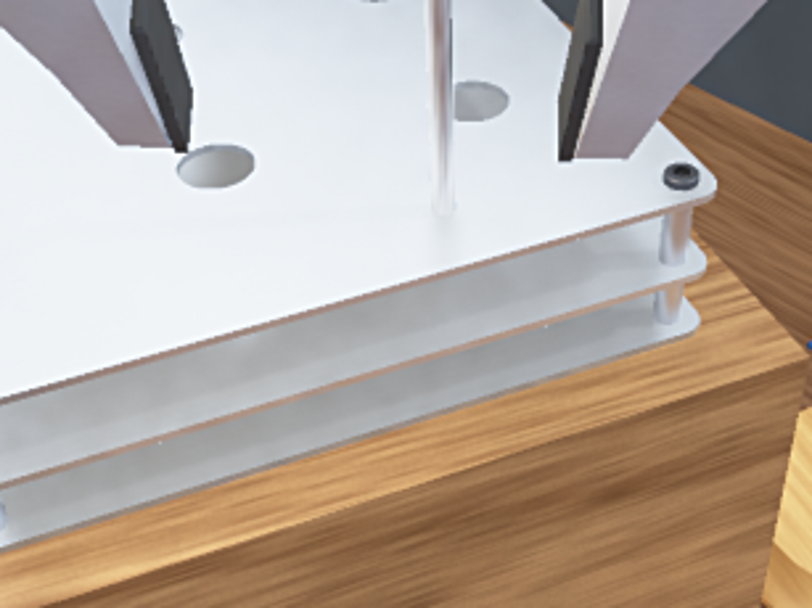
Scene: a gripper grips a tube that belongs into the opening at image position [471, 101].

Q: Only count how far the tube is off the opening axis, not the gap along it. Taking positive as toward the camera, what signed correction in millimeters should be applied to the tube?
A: -32 mm
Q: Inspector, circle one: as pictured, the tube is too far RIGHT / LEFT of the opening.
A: Left
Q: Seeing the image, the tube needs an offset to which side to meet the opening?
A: The right
